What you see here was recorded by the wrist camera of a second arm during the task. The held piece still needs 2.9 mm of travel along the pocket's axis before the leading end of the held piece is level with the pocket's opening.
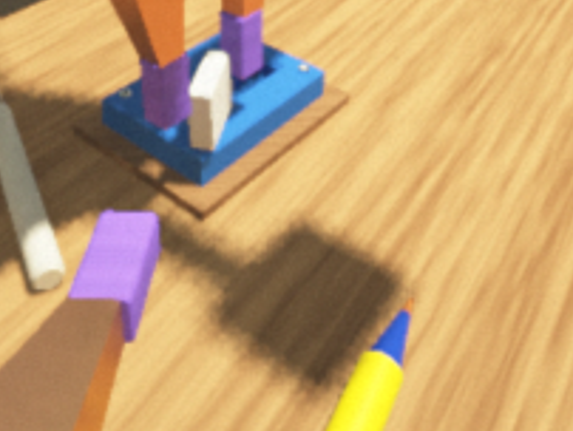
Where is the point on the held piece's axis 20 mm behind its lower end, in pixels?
[208, 73]
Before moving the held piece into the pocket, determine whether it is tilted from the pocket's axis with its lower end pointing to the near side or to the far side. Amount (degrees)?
Far side, 3°
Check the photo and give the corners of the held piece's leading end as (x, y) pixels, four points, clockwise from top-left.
[212, 105], [228, 107], [212, 149], [195, 147]
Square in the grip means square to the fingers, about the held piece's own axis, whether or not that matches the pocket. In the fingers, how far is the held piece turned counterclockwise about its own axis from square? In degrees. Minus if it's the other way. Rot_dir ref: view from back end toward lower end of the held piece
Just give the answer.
+28
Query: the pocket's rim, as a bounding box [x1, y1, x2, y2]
[217, 56, 278, 93]
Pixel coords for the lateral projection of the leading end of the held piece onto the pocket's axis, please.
[248, 67]
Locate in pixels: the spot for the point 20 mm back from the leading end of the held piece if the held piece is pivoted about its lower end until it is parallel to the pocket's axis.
[213, 71]
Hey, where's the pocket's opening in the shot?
[248, 74]
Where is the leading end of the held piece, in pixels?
[212, 126]
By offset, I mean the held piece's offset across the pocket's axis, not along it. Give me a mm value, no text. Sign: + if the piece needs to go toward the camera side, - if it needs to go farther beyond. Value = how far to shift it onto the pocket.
-32.2
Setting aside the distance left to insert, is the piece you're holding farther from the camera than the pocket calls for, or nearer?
Nearer
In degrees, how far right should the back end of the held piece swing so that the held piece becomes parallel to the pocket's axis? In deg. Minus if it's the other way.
+4
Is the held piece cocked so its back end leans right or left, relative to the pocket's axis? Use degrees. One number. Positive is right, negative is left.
-4
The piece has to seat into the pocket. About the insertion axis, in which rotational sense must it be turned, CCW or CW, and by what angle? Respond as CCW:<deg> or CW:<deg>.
CW:28
